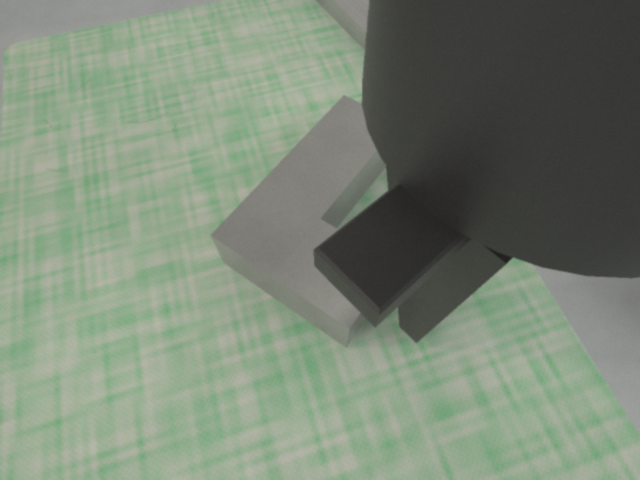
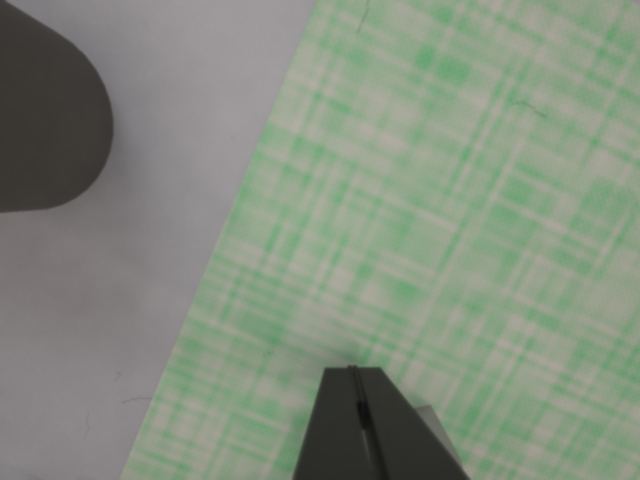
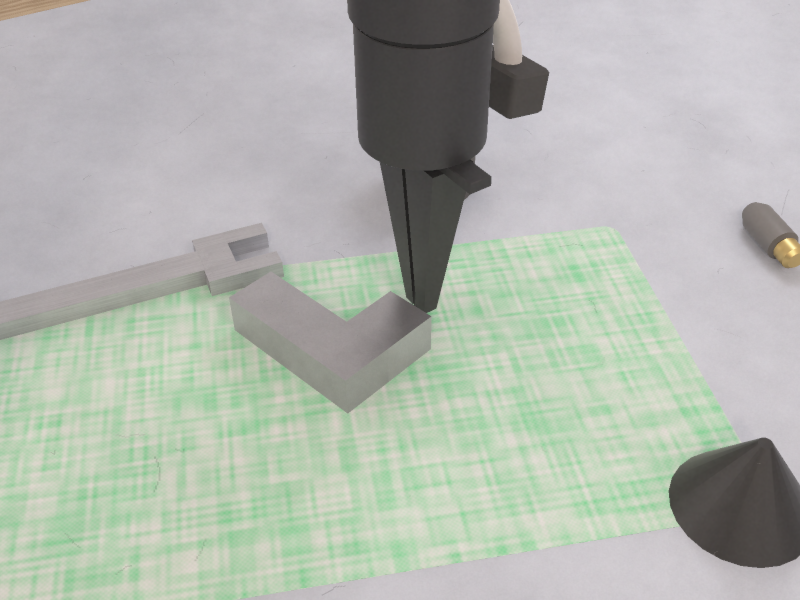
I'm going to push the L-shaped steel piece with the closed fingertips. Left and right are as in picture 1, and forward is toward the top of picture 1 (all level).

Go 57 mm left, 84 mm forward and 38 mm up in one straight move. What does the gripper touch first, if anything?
The L-shaped steel piece
